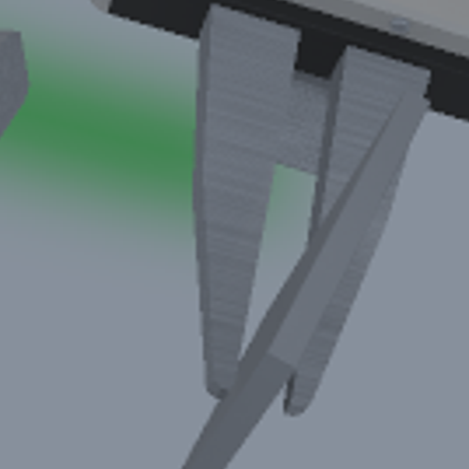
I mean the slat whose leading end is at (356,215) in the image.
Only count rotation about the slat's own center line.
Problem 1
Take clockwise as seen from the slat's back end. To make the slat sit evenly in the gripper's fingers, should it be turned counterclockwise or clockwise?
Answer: clockwise
